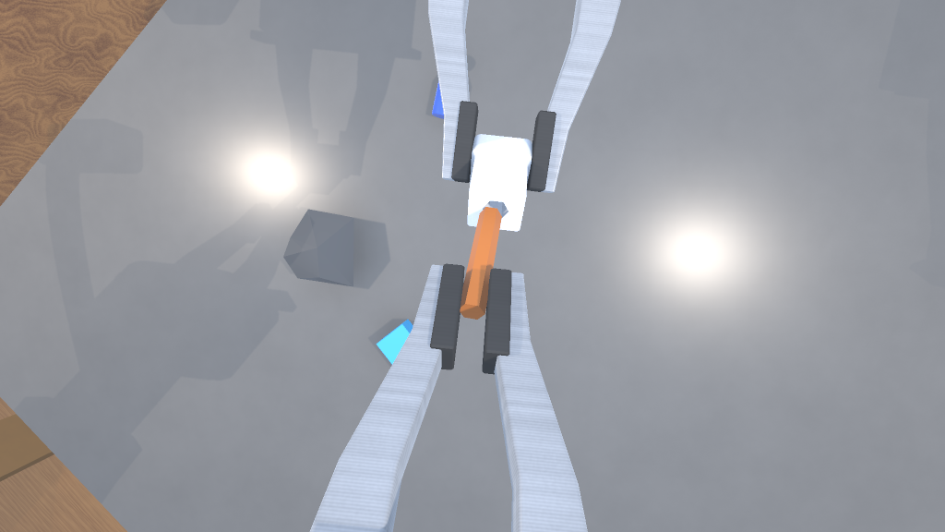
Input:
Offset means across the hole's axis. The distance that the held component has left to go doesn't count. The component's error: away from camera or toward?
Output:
Away from the camera.
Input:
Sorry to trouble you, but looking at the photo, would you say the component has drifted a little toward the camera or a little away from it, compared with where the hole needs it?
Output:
away
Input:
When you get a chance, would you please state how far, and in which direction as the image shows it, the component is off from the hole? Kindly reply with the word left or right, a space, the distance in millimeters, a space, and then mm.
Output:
left 1.5 mm
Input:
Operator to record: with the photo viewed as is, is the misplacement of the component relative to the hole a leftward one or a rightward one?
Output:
Leftward
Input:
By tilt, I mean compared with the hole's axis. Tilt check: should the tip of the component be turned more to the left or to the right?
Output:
left
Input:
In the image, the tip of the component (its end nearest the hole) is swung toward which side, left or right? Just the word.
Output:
right
